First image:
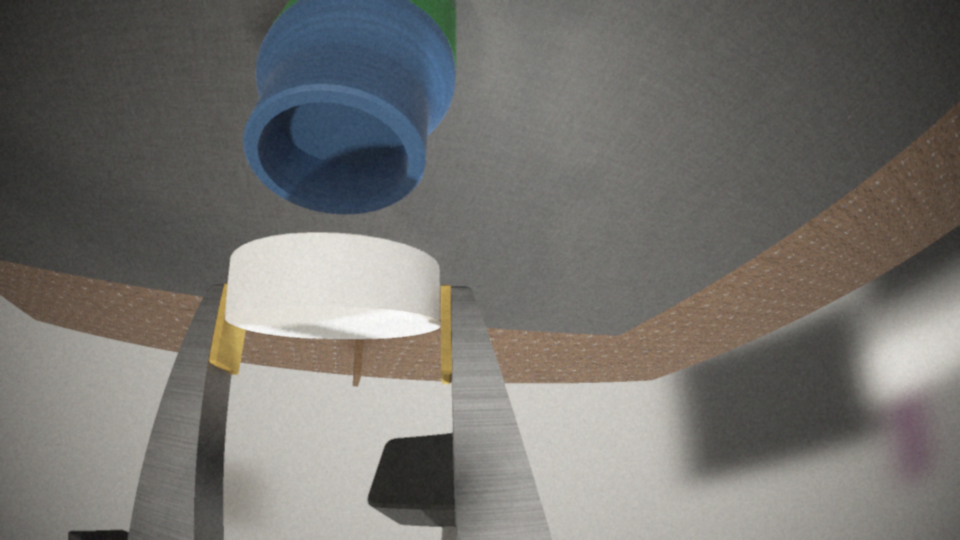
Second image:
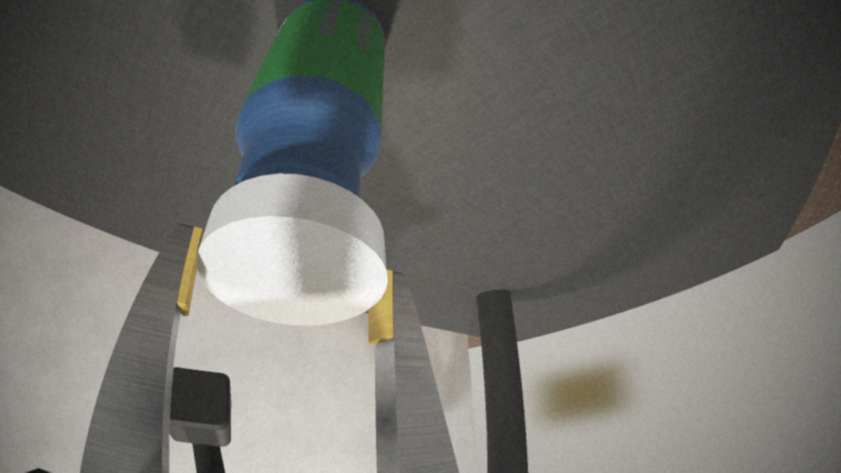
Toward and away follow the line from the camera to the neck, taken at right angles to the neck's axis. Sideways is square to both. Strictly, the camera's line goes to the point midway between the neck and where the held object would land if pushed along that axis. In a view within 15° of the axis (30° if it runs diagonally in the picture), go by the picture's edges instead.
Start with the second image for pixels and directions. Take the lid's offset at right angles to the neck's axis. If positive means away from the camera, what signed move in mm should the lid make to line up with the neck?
+13.6 mm
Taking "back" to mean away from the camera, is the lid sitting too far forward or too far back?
too far forward
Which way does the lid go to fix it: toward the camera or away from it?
Away from the camera, 13.6 mm.
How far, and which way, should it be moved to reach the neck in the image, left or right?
1.7 mm left
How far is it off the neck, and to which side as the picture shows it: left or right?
1.7 mm to the right
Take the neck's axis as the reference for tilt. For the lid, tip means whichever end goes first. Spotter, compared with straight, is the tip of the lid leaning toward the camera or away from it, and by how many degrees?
Away from the camera, 11°
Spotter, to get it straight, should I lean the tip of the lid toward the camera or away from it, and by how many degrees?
Toward the camera, 11°
